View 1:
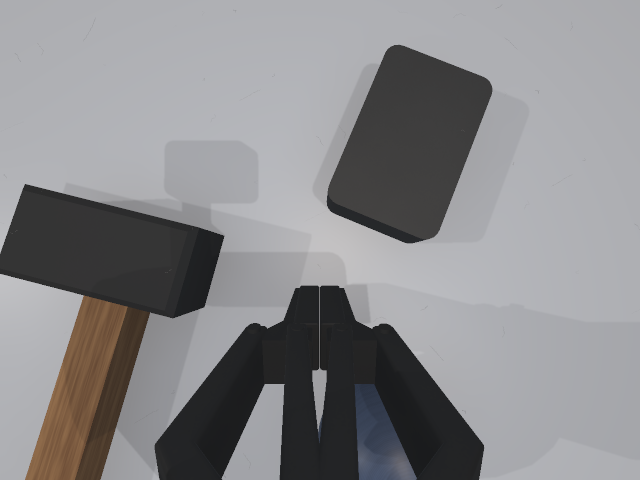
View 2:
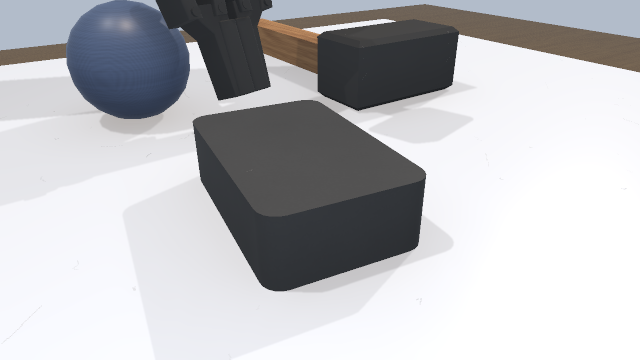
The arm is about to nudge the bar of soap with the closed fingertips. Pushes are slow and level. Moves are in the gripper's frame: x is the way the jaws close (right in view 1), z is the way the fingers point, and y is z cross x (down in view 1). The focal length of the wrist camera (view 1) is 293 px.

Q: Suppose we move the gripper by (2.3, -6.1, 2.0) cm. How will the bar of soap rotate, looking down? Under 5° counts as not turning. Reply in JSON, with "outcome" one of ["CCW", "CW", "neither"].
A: {"outcome": "CW"}

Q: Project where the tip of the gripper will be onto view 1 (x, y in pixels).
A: (364, 177)

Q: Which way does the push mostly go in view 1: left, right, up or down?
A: up

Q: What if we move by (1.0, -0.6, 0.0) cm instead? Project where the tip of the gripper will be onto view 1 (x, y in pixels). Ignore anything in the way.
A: (339, 292)

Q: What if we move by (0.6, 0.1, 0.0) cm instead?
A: (332, 306)

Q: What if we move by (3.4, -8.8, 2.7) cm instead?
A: (385, 123)

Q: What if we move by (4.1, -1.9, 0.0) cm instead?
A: (405, 268)

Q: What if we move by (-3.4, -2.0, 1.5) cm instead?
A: (255, 256)
